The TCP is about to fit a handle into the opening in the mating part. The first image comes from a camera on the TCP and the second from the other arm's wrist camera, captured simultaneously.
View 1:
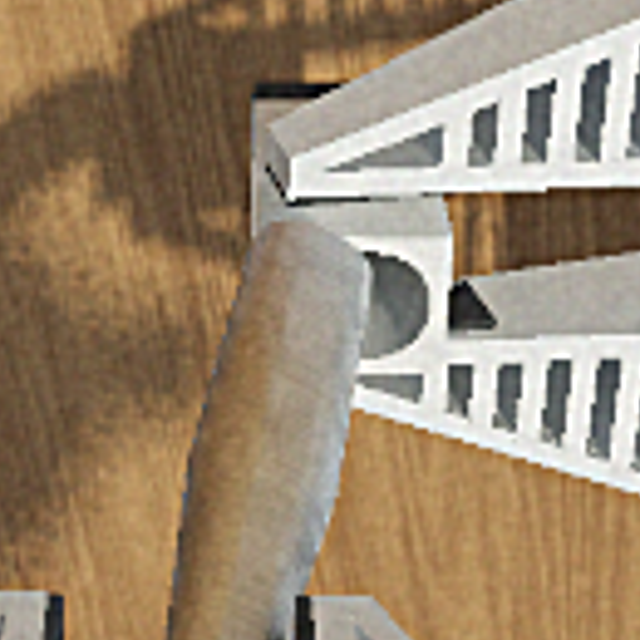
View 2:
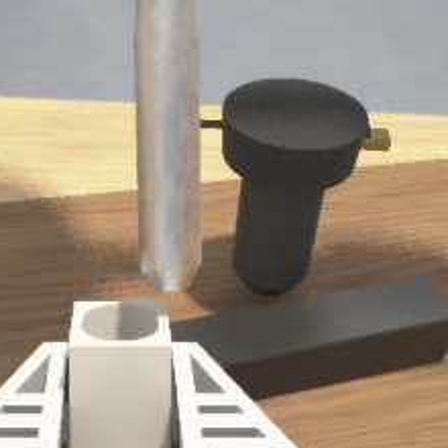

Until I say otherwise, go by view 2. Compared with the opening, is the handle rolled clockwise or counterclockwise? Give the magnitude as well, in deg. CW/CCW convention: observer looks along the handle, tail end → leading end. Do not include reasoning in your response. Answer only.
Clockwise, 24°
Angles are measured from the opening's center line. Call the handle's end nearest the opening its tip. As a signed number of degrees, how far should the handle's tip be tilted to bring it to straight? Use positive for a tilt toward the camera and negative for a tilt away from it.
-9°
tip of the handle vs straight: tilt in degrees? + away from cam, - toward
-9°
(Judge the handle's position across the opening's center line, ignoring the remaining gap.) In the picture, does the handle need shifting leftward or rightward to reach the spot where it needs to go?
It needs shifting leftward.
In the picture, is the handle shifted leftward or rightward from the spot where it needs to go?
It's shifted rightward.
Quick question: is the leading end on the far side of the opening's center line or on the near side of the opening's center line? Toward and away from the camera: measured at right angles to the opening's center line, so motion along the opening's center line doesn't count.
Far side
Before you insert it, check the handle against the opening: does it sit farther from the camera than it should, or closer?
Farther
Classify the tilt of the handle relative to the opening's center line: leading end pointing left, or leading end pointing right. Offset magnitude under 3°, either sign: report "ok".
ok
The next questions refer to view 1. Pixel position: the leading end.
(313, 250)
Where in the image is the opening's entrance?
(354, 306)
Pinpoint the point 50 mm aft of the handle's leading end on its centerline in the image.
(246, 546)
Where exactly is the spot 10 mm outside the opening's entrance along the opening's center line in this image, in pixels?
(361, 354)
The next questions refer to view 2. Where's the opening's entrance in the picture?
(120, 321)
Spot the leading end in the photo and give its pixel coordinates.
(170, 287)
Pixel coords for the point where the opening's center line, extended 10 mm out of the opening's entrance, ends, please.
(120, 264)
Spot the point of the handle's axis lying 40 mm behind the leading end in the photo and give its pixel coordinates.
(166, 45)
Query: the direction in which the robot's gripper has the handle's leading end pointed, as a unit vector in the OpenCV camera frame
[0.03, 0.99, 0.15]
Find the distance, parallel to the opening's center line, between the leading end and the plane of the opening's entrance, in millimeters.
4.3 mm
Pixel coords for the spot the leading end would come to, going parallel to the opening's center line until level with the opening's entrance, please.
(170, 311)
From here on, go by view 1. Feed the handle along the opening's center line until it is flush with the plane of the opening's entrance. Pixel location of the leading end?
(310, 231)
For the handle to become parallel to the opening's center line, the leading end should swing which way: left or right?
Left
